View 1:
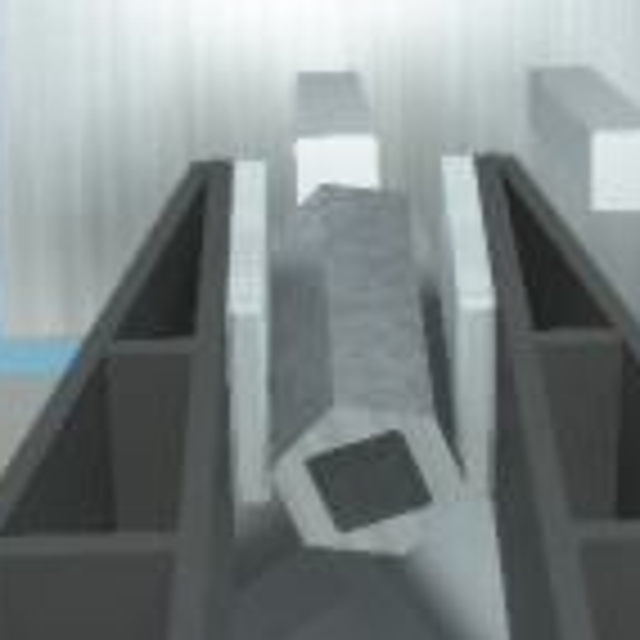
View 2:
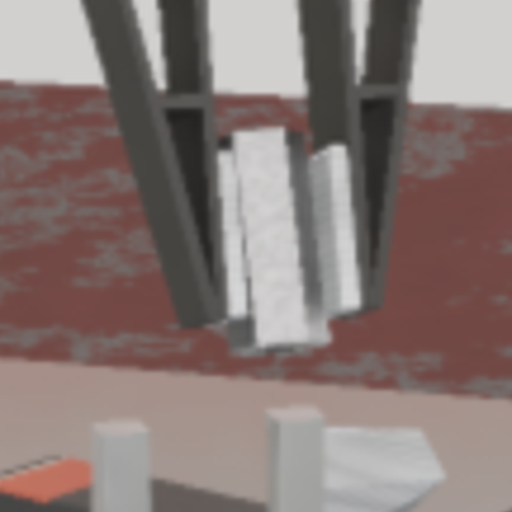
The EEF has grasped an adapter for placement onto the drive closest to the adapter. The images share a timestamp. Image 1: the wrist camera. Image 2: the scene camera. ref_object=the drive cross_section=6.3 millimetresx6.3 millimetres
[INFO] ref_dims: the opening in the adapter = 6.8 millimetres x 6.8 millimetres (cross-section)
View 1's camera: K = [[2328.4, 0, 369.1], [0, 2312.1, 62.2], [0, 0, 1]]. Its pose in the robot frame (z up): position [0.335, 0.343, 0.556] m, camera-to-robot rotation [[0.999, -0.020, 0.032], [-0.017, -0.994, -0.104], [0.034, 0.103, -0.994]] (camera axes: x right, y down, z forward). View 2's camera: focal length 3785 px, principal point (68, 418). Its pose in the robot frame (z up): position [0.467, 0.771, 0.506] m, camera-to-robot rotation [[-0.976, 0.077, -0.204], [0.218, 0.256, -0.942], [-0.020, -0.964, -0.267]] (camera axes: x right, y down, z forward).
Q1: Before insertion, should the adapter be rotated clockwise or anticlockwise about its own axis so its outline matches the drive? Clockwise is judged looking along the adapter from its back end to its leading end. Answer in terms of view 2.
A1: clockwise

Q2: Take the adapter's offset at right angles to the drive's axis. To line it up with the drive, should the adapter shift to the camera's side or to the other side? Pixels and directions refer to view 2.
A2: the camera's side

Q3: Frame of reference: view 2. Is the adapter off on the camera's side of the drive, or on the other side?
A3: the other side

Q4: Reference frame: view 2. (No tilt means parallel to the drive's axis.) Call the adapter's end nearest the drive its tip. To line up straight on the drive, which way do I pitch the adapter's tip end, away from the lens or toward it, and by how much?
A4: Away from the lens, 21°

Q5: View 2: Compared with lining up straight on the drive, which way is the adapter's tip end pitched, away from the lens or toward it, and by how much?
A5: Toward the lens, 21°

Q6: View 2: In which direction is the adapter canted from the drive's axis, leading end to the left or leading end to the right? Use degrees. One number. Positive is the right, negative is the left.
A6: 6

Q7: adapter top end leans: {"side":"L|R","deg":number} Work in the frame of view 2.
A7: {"side":"L","deg":6}

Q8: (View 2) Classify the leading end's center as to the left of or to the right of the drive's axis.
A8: left

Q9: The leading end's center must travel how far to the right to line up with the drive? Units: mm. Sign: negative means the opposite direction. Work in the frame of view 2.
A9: 2.0
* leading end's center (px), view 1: (351, 249)
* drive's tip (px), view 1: (337, 177)
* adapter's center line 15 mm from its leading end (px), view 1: (360, 363)
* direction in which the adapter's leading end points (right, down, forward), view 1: [-0.05, -0.47, 0.88]
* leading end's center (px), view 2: (279, 349)
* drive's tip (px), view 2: (295, 413)
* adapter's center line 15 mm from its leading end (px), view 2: (266, 237)
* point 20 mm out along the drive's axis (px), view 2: (295, 264)
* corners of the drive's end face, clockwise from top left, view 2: (265, 409), (312, 405), (326, 417), (278, 421)
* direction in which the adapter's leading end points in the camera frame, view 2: [0.11, 0.99, -0.10]
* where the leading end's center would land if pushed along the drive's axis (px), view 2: (280, 405)
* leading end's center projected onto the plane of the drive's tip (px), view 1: (349, 231)

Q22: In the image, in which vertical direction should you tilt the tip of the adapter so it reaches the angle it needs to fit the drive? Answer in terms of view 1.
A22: Down

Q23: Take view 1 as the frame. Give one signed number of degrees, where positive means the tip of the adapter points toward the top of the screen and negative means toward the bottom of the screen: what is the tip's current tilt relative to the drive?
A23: 22
